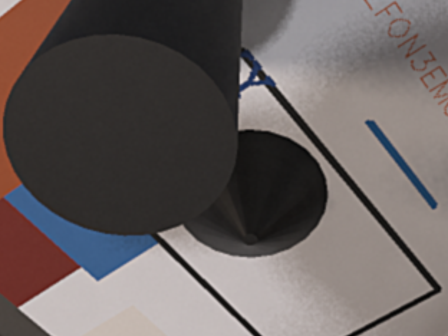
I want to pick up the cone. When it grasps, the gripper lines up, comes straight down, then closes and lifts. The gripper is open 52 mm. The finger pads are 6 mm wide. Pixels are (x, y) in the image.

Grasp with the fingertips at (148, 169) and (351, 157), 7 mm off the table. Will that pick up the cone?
No.
